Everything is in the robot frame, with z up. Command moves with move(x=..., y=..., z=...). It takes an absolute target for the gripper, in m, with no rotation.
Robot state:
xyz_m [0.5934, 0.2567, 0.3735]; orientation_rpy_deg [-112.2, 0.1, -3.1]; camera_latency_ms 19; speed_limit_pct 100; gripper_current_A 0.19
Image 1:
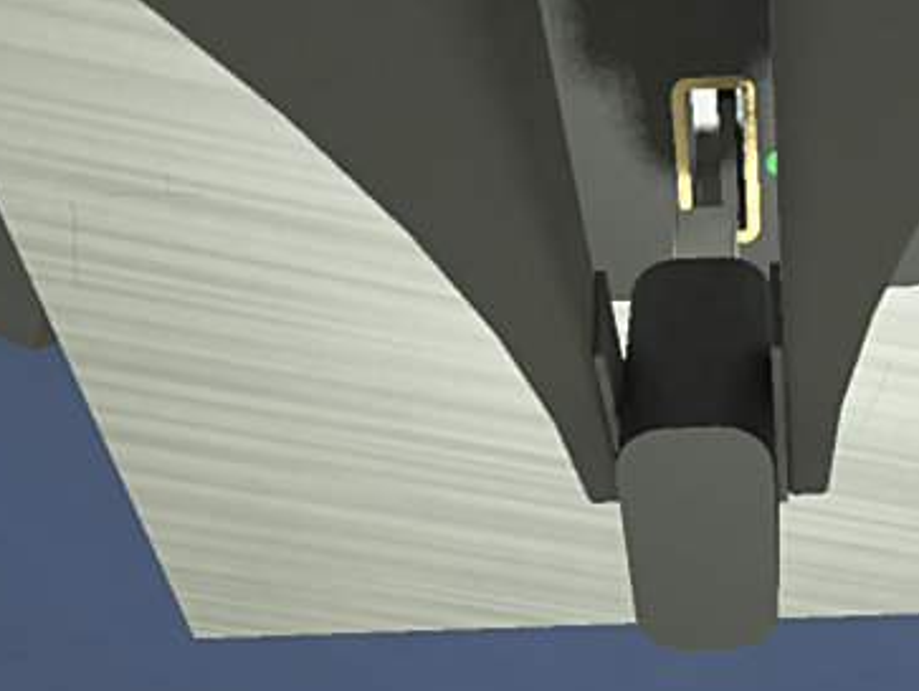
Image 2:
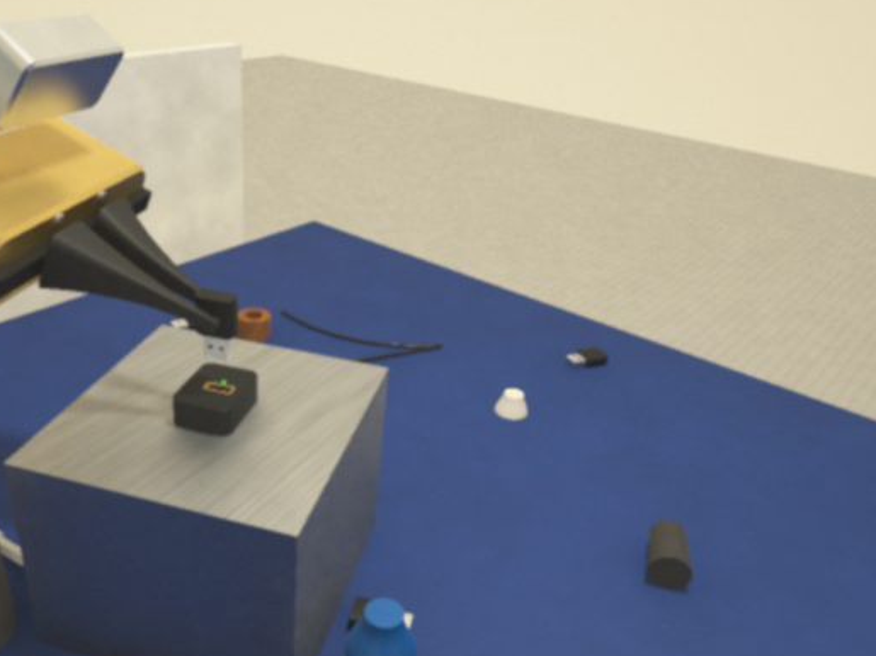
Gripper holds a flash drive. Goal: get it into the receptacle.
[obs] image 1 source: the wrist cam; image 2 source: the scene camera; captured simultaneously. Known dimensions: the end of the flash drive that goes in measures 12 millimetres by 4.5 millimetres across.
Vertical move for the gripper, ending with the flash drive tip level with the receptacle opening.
move(x=0.5934, y=0.2567, z=0.3563)

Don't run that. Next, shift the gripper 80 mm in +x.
move(x=0.6734, y=0.2567, z=0.3735)
